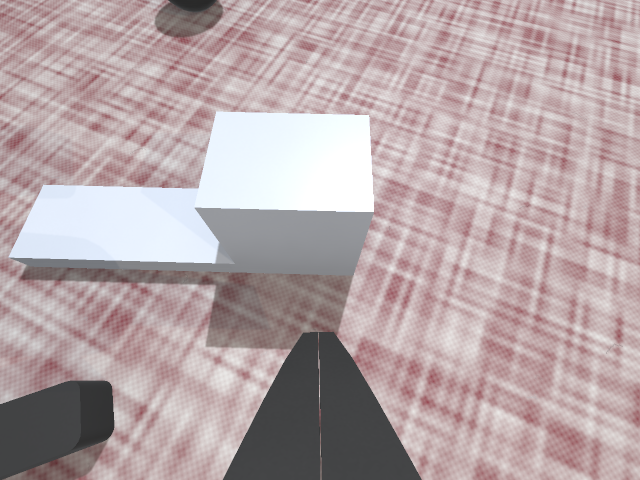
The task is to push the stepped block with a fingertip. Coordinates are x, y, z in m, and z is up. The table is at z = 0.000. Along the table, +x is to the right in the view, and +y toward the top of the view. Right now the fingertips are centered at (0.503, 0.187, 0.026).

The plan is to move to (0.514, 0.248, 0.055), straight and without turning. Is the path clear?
No.
